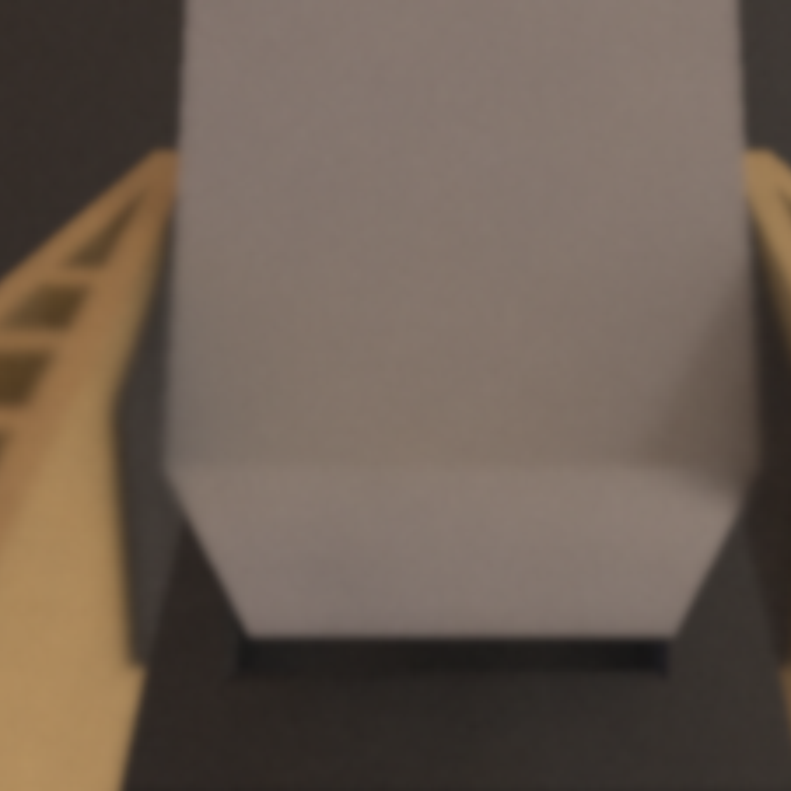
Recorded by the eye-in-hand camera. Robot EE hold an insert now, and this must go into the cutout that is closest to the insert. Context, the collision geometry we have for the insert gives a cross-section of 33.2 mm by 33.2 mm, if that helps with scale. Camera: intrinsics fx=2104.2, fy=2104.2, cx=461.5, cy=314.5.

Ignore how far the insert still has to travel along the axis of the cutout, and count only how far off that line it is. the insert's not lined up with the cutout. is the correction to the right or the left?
to the left
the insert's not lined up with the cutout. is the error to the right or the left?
to the right
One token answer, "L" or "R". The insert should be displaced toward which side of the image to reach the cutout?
L
